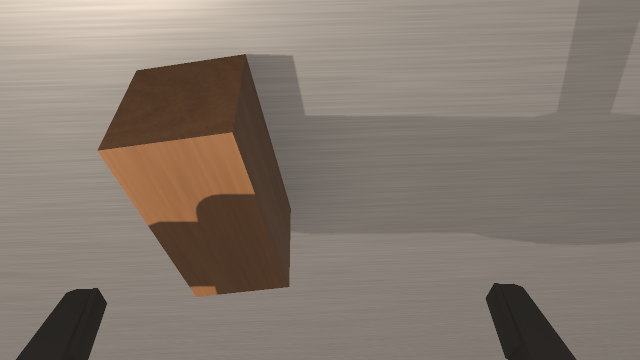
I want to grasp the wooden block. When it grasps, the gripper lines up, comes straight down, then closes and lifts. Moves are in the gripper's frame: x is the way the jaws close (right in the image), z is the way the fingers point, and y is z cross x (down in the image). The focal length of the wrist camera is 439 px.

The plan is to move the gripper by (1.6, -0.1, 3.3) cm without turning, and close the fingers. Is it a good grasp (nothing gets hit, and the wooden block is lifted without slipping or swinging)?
No.

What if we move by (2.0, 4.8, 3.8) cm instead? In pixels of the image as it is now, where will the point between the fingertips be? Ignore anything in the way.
(346, 271)
